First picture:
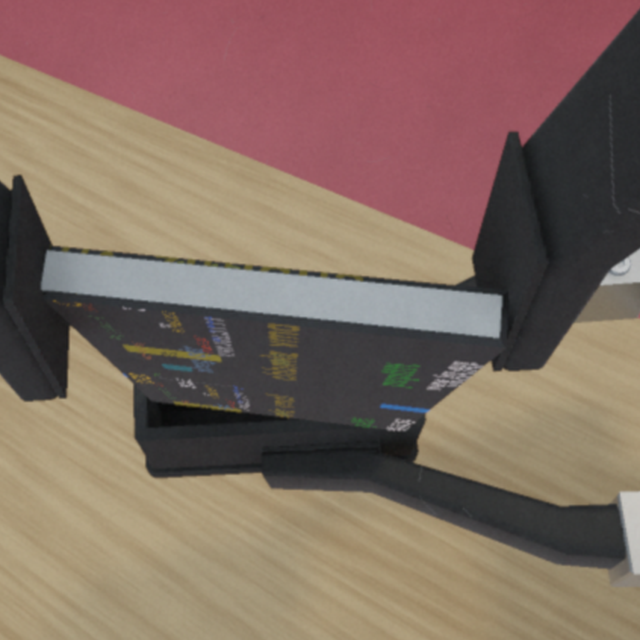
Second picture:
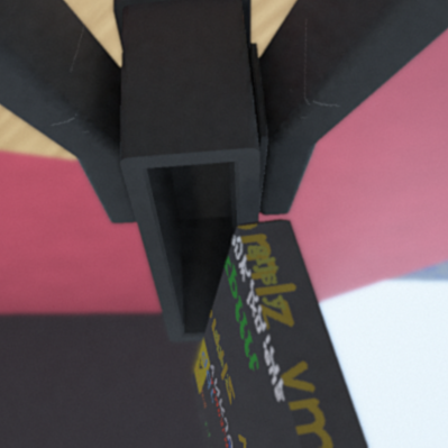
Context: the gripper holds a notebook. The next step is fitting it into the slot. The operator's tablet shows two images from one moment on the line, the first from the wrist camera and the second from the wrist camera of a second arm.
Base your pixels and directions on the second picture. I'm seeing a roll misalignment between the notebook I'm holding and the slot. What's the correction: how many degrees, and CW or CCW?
10° CCW
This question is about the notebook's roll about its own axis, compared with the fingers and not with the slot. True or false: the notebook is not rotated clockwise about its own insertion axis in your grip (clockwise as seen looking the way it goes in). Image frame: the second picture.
False
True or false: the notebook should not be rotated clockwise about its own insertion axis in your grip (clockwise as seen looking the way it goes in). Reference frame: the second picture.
True
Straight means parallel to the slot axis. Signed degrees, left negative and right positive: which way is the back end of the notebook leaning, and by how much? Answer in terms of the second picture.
+10°
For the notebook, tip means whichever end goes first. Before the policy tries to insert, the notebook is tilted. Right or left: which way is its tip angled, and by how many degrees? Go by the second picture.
Left, 10 degrees
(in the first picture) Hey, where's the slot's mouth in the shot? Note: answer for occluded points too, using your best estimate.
[275, 395]
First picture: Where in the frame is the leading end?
[277, 400]
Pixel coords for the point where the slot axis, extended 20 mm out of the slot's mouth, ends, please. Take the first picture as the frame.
[273, 367]
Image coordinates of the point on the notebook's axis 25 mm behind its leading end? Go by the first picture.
[275, 385]
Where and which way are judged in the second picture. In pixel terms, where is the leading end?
[229, 310]
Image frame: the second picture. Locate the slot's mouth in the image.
[204, 268]
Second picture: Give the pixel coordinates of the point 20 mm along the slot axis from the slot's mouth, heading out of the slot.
[211, 389]
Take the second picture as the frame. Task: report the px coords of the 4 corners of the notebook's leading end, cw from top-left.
[241, 221], [281, 216], [221, 369], [194, 373]
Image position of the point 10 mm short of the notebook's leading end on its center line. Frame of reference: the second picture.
[245, 371]
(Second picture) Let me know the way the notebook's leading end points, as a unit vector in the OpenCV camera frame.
[-0.17, -0.80, 0.57]
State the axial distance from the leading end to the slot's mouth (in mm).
7.7
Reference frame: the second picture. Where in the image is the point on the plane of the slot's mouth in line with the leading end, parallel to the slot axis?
[226, 266]
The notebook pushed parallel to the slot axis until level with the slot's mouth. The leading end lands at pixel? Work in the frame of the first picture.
[277, 410]
